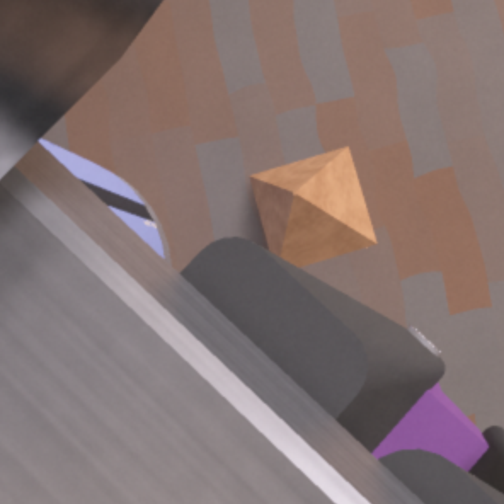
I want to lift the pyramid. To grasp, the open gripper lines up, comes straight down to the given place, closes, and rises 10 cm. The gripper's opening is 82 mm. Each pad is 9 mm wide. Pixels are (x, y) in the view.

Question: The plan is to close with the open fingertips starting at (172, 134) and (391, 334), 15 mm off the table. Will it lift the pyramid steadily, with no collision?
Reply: No
